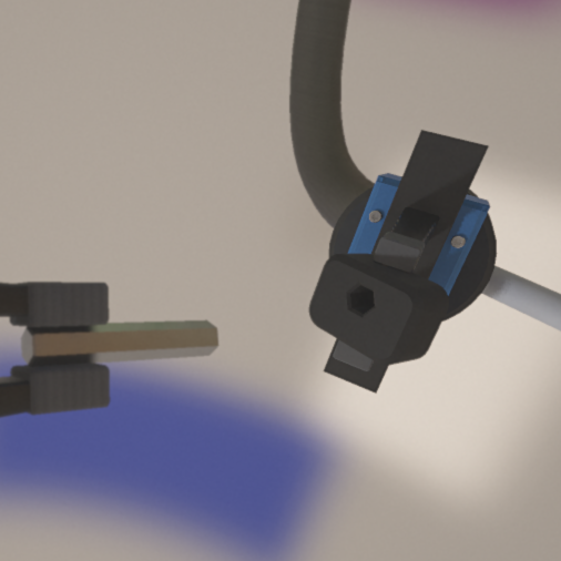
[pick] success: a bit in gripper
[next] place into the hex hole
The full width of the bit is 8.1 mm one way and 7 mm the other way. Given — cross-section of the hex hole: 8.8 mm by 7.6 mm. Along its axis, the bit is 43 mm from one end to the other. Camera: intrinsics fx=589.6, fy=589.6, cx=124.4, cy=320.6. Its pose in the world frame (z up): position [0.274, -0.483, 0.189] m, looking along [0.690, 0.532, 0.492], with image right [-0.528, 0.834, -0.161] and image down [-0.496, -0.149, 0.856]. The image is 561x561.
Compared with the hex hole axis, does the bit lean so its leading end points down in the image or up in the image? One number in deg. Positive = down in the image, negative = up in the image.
3
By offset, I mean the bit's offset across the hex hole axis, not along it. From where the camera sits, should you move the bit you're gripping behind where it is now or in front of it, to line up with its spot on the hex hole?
Behind
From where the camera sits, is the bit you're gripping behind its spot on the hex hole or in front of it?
In front
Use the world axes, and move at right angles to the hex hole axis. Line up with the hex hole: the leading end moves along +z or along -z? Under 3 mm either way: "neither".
neither
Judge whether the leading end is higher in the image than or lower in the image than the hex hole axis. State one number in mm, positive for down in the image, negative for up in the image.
6
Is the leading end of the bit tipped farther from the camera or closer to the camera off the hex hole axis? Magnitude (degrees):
closer, 5°
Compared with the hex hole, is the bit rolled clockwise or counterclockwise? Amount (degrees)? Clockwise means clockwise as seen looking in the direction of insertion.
counterclockwise, 3°
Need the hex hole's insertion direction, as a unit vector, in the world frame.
[0.00, 1.00, 0.08]
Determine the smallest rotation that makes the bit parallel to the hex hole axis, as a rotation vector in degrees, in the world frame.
[0, 0, -6]
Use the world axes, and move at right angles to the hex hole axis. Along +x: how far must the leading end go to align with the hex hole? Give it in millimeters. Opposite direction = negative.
7
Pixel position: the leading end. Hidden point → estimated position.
[209, 337]
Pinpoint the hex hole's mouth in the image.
[360, 299]
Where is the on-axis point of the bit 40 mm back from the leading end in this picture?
[43, 345]
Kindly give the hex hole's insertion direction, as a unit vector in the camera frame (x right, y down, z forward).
[0.82, -0.08, 0.57]
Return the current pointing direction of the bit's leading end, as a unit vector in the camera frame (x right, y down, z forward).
[0.87, -0.02, 0.50]
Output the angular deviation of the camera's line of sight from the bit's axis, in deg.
52°
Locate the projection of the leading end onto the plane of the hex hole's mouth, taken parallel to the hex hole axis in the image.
[379, 316]
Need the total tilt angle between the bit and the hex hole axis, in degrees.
6°
